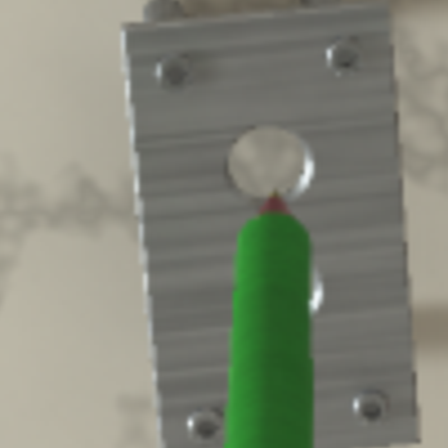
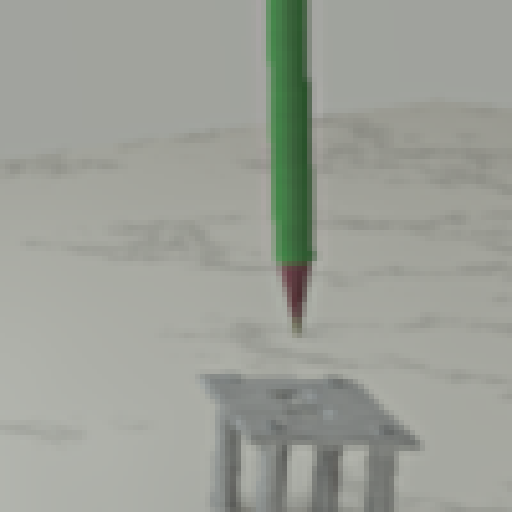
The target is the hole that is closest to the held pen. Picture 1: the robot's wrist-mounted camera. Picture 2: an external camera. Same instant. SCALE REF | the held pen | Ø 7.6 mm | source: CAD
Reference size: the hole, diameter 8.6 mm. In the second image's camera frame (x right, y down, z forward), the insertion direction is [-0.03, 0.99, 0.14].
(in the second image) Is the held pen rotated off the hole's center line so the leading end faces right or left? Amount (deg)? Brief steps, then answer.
Leading end at (297, 337)
50 mm back along its center line: (289, 71)
If it were straight, that would be at (315, 69)
The difference has a component of 25.7 px left
At about 5.66 px/mm, that's 25.7 / 5.66 = 4.5 mm
Its back end leans asin(4.5 / 50) = 5° that way, so its leading end points right
Final answer: right, 5°

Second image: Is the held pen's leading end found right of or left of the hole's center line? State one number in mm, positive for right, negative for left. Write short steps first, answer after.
Leading end at (297, 337), hole at (294, 395)
Gap along the axis ≈ 10.9 mm
Pushed straight in, it lands at (293, 395)
Its miss has a component of 1.1 px left
Scale that way ≈ 5.58 px/mm
Offset = 1.1 / 5.58 = 0.2 mm
Final answer: -0.2

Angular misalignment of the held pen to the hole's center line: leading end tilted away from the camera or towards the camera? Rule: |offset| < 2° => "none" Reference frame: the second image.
away

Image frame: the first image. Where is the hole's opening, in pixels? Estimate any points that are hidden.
(267, 165)

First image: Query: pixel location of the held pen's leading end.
(275, 193)

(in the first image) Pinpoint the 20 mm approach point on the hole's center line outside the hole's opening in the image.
(284, 223)

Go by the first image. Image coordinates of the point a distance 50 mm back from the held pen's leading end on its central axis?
(270, 400)

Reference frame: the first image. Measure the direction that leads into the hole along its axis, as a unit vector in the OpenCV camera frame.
[-0.11, -0.22, 0.97]

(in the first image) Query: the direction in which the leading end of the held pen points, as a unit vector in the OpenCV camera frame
[-0.01, -0.28, 0.96]

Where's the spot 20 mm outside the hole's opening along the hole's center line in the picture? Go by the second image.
(301, 289)

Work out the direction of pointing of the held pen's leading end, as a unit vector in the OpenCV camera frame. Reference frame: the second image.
[0.08, 0.98, 0.18]

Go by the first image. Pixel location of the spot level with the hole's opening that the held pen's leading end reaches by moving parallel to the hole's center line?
(266, 163)
